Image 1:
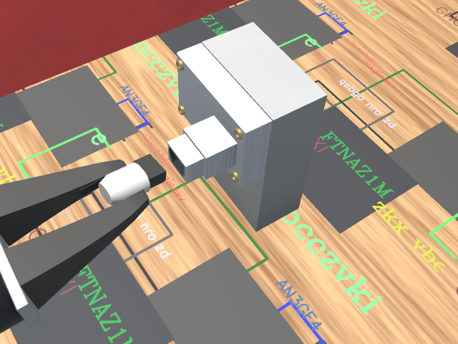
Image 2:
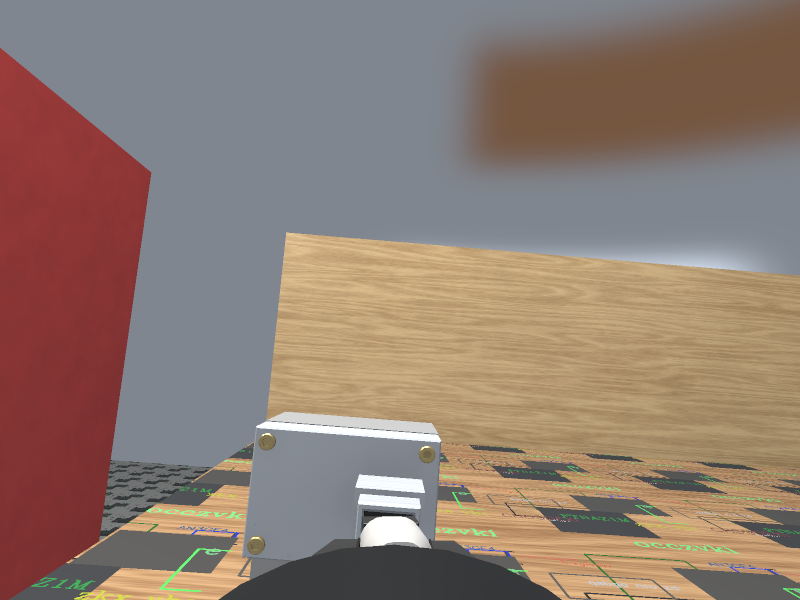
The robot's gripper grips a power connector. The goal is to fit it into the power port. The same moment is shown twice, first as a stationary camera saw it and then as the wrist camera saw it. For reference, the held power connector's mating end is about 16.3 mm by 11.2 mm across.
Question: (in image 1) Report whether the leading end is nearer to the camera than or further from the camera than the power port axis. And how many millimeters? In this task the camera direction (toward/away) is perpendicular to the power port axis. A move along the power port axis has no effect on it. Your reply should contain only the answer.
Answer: nearer, 2.1 mm
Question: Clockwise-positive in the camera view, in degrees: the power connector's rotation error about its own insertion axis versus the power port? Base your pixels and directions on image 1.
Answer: -4°
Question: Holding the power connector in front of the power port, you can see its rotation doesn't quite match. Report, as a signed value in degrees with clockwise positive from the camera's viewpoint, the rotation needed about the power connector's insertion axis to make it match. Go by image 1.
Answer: +4 degrees
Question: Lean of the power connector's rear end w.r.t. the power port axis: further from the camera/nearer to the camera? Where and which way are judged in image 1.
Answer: nearer
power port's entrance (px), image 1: [176, 162]
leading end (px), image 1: [158, 169]
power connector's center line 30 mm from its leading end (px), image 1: [111, 191]
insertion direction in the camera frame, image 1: [0.84, -0.41, 0.36]
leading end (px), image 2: [388, 535]
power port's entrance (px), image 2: [387, 530]
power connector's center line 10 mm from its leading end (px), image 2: [390, 542]
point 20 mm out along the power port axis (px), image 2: [386, 553]
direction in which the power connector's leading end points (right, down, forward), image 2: [-0.10, 0.23, 0.97]
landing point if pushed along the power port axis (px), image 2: [388, 522]
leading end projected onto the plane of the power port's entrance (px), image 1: [176, 160]
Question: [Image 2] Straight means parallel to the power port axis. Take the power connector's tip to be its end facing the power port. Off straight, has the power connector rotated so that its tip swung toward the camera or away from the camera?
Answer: Away from the camera
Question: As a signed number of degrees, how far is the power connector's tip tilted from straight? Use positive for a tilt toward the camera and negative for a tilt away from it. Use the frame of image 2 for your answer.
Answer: -7°
